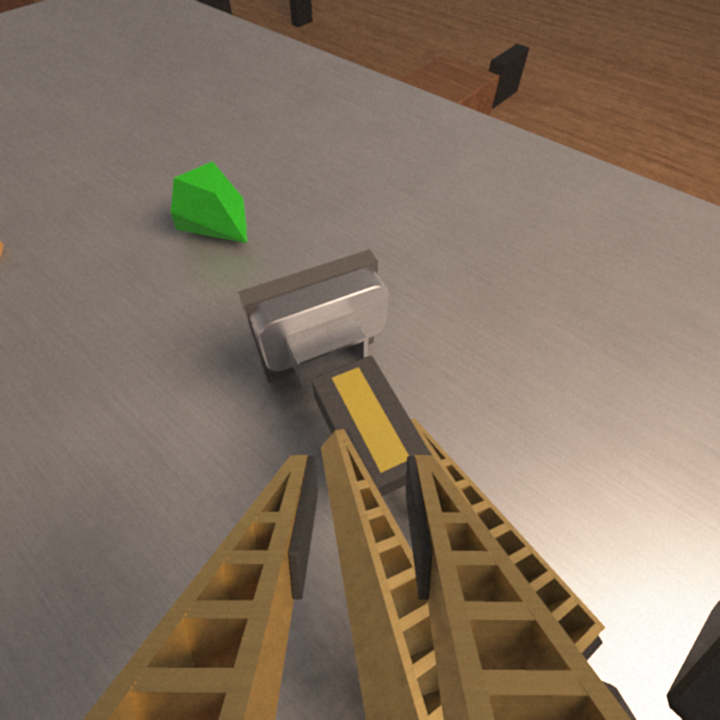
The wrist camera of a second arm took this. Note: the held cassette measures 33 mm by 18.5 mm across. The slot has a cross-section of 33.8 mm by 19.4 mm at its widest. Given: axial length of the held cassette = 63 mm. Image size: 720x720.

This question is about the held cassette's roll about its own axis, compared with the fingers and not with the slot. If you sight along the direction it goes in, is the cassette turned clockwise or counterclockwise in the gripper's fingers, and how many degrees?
Counterclockwise, 32 degrees
